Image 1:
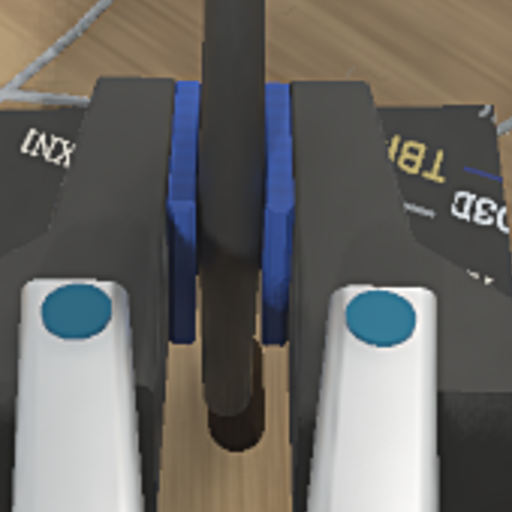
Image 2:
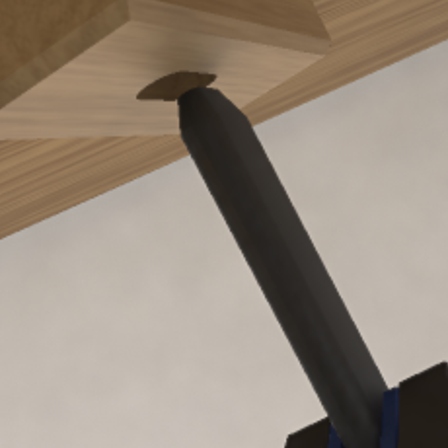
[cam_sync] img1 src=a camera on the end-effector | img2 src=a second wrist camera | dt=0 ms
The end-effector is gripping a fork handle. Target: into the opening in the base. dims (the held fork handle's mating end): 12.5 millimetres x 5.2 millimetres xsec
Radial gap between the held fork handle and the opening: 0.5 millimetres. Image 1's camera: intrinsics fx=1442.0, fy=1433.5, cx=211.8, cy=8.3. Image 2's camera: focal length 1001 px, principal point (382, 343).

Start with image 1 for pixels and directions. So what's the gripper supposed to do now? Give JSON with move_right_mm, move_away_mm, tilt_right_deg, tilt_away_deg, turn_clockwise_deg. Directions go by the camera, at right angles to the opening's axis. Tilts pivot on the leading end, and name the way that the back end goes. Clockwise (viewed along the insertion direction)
{"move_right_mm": 1.0, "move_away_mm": -1.8, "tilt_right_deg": 0, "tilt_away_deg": 0, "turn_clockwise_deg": -2}
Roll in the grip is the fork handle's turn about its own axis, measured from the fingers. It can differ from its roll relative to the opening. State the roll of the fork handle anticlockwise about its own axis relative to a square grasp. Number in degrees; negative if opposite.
0.0
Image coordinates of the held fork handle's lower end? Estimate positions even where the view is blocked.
(227, 369)
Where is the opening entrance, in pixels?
(236, 390)
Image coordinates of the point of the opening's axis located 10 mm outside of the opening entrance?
(237, 362)
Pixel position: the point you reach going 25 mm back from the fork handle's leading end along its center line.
(228, 292)
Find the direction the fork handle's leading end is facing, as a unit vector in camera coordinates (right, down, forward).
[0.00, 0.51, 0.86]
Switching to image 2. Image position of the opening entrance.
(178, 86)
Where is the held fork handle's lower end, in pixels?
(197, 94)
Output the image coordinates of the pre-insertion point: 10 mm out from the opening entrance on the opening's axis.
(220, 166)
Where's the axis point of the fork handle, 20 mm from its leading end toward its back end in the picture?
(280, 251)
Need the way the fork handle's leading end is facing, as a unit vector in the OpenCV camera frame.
[-0.46, -0.89, -0.07]
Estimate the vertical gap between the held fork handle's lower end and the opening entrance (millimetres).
1.4
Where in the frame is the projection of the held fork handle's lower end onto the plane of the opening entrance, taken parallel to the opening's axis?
(192, 83)
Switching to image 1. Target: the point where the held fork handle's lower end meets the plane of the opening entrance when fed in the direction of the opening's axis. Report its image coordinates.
(227, 373)
